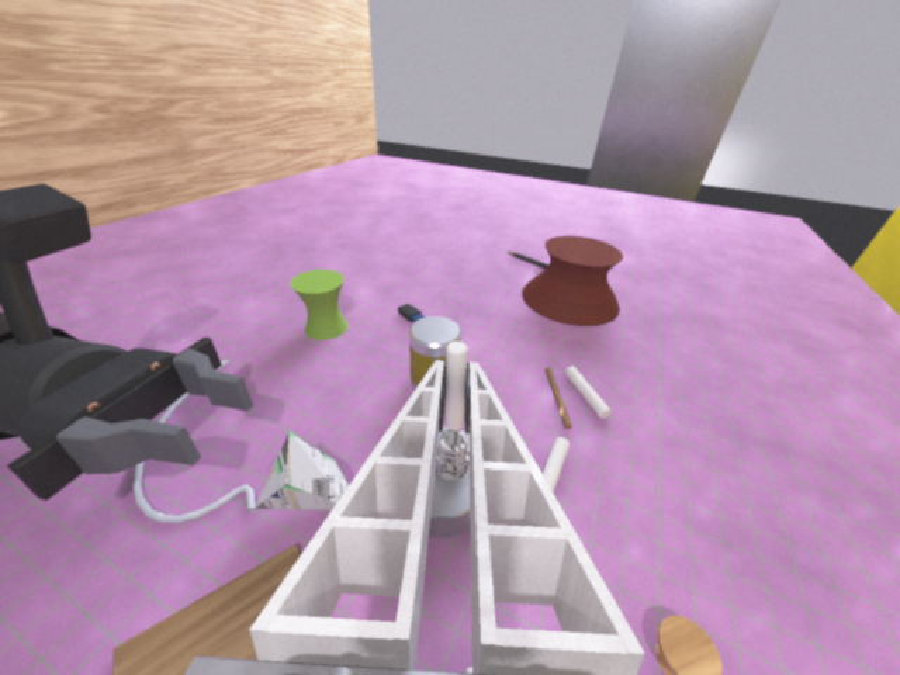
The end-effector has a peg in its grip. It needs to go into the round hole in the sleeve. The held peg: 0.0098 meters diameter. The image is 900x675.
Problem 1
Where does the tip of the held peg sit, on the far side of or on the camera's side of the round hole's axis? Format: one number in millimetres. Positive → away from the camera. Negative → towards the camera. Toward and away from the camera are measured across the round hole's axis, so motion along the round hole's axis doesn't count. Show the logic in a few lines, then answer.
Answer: Lower end at [454, 424], round hole at [453, 439]
Gap along the axis ≈ 7.7 mm
Pushed straight in, it lands at [454, 433]
Its miss has a component of 5.7 px away from the camera
Scale that way ≈ 1.47 px/mm
Offset = 5.7 / 1.47 = 3.9 mm
Answer: 3.9
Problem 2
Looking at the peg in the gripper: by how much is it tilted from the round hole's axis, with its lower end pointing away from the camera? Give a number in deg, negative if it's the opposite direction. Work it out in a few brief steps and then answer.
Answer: If it were straight, the peg would be seen about 40° from end-on
It's seen about 43° from end-on
Its top leans 43 - 40 = 3° away from the camera, so its lower end points towards the camera
Answer: -3
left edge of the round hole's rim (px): [444, 438]
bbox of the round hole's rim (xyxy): [444, 431, 463, 447]
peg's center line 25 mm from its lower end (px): [455, 389]
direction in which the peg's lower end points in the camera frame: [-0.01, 0.84, 0.55]
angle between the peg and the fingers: 79°
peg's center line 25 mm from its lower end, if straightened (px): [457, 391]
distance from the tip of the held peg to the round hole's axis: 3.9 mm
